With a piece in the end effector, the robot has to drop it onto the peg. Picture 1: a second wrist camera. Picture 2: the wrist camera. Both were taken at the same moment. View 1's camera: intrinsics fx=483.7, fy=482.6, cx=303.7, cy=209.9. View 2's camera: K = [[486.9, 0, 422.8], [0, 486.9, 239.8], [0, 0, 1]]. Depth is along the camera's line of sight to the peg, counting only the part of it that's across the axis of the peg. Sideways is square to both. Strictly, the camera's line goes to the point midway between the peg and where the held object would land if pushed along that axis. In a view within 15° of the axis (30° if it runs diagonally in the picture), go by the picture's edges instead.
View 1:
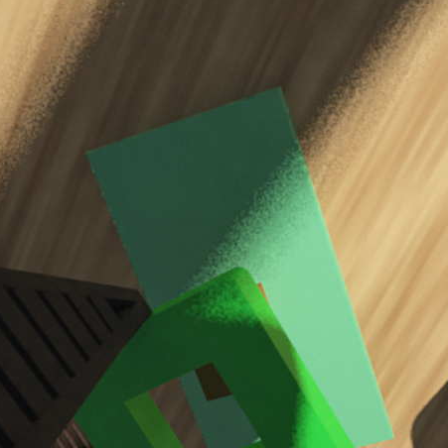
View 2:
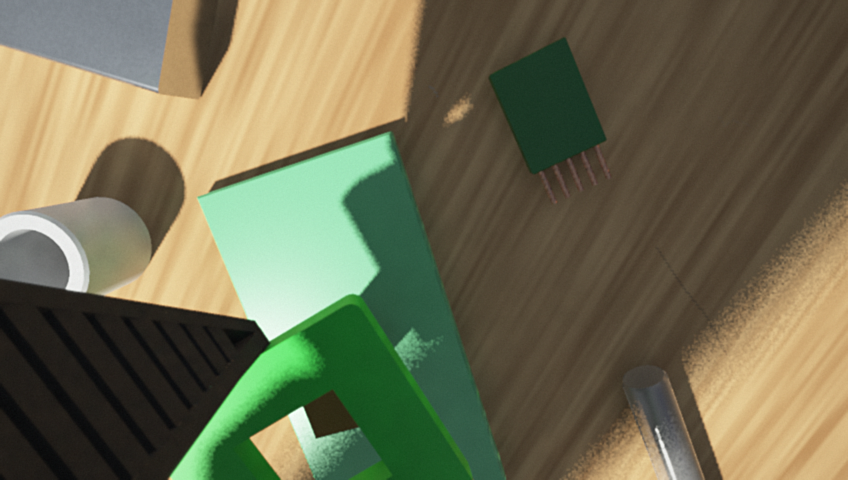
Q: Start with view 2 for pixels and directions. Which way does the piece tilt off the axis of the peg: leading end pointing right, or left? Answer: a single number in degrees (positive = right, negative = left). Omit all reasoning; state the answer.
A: -7
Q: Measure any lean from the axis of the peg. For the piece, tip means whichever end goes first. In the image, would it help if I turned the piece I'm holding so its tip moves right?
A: Yes
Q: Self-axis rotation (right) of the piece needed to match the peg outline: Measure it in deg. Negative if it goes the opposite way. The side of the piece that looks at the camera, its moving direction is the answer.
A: 12
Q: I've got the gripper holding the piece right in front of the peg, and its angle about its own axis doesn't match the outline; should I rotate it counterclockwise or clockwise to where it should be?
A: Rotate it 12° clockwise.
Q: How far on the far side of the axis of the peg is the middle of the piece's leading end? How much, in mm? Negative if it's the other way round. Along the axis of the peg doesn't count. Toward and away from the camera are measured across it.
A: -0.5
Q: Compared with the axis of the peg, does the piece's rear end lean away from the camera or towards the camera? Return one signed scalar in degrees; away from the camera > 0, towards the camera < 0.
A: -5
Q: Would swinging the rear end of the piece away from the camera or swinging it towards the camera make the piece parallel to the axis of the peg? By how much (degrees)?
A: Away, 5°
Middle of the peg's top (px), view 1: (223, 370)
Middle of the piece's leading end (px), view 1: (209, 407)
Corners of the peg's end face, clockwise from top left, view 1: (187, 352), (241, 337), (259, 387), (207, 401)
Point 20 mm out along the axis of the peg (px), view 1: (197, 438)
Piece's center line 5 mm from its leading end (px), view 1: (197, 425)
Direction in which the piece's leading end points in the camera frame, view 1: [0.19, -0.23, 0.95]
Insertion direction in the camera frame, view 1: [0.04, -0.21, 0.98]
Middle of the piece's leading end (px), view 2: (318, 441)
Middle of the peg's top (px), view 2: (332, 407)
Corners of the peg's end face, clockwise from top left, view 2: (295, 390), (349, 374), (368, 424), (315, 439)
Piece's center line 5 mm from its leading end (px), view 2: (315, 459)
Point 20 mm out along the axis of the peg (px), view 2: (303, 477)
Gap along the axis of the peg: 11.4 mm
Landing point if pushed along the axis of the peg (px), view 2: (333, 405)
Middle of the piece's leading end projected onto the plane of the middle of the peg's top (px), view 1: (222, 371)
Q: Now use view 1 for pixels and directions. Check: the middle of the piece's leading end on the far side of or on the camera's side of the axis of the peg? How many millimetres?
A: Far side, 0.5 mm
